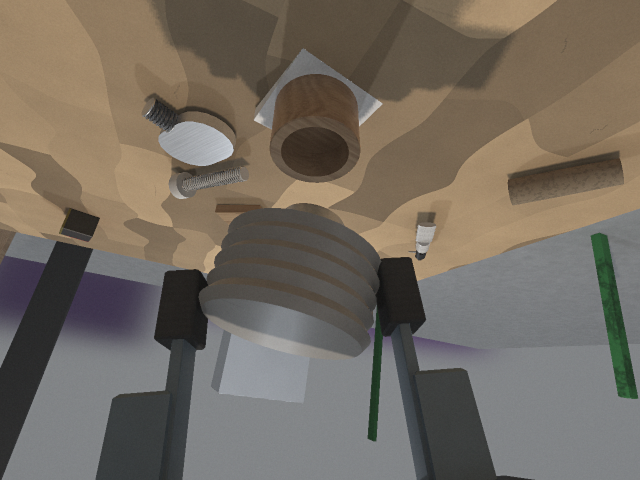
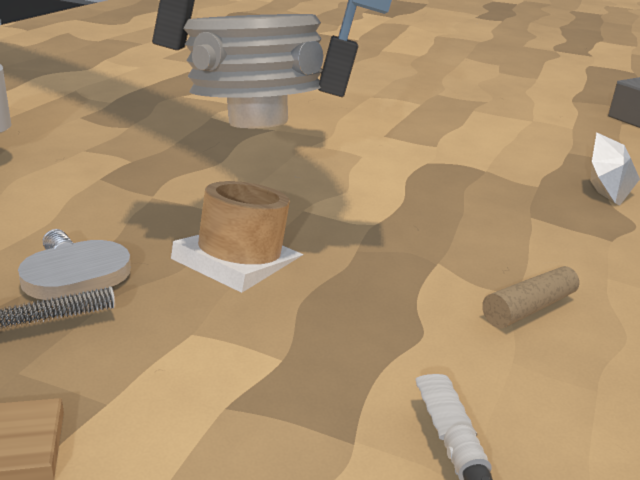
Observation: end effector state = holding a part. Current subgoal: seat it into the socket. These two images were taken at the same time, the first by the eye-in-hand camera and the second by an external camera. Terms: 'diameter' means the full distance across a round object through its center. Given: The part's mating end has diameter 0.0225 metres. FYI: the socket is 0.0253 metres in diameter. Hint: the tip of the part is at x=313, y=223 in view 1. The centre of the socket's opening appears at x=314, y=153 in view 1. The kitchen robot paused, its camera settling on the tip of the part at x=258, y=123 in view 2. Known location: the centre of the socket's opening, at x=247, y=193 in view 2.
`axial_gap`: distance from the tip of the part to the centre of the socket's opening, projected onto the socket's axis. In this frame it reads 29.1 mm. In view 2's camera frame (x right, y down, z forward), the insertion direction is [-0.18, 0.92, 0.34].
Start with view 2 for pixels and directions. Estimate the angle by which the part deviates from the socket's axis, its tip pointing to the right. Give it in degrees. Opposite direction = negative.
12
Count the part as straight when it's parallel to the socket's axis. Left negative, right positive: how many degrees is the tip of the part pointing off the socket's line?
12°
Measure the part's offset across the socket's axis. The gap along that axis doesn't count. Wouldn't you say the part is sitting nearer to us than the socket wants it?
Yes
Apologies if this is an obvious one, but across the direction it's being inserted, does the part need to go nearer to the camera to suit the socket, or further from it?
further
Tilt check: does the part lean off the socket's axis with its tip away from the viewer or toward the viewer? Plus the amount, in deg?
Toward, 1°
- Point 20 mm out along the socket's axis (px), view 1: x=313, y=196
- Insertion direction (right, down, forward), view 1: [0.02, -0.86, 0.51]
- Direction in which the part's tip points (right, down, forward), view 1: [0.23, -0.83, 0.51]
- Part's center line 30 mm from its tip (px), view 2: x=253, y=40
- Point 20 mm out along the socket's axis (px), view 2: x=255, y=144
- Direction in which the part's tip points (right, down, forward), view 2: [0.03, 0.94, 0.34]
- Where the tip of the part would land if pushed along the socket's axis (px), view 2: x=247, y=195
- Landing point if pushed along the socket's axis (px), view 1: x=315, y=159
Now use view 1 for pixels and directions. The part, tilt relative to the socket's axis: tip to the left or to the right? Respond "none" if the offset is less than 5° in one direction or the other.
Right
